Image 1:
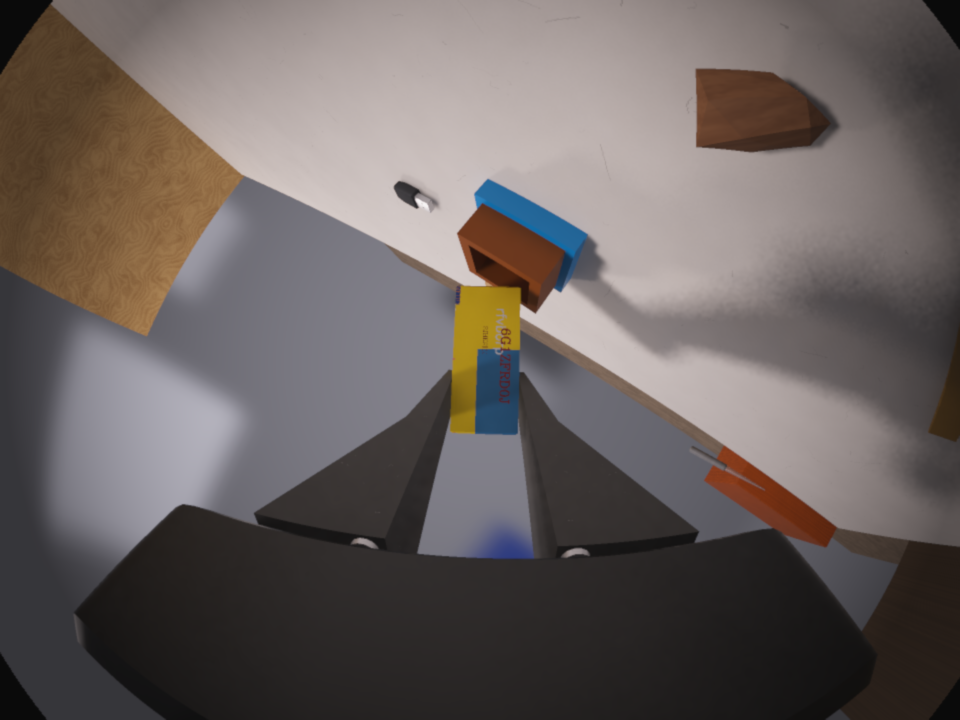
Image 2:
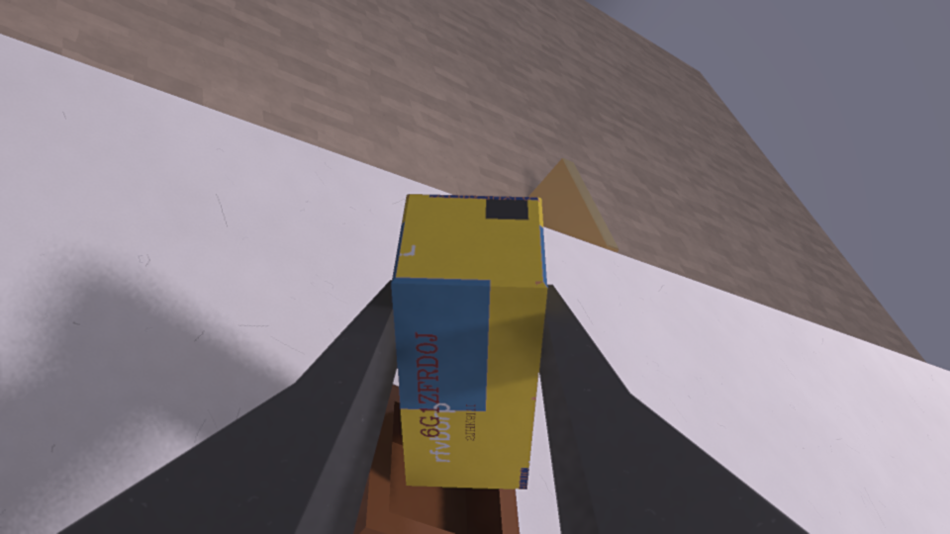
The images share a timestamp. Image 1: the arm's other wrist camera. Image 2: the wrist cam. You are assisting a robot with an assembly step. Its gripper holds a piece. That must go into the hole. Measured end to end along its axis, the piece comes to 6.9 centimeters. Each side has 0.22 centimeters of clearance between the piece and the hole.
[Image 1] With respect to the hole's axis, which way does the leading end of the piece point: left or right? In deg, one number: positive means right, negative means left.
-33
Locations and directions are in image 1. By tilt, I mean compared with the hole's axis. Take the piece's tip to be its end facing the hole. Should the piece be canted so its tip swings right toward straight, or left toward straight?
Right
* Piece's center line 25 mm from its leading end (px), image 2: [469, 376]
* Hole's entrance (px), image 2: [447, 472]
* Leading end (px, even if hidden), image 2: [468, 440]
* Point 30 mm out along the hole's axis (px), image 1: [465, 323]
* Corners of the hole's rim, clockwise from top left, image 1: [468, 244], [529, 282], [527, 305], [476, 272]
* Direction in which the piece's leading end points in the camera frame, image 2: [-0.01, 0.77, 0.64]
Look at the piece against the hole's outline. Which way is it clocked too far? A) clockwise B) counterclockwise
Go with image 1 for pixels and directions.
A
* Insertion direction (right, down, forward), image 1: [0.58, -0.81, 0.07]
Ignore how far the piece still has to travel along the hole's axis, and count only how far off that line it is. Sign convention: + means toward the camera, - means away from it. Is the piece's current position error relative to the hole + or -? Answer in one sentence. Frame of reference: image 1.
The error is -.
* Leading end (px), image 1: [488, 295]
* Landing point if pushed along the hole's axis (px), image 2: [446, 460]
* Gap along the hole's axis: 10.7 mm
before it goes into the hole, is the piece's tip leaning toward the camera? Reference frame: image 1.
no
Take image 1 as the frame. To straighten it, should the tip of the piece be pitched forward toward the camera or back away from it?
The tip should be pitched forward toward the camera.
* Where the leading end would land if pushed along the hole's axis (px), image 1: [500, 279]
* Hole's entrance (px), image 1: [499, 276]
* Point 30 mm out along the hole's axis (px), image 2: [513, 412]
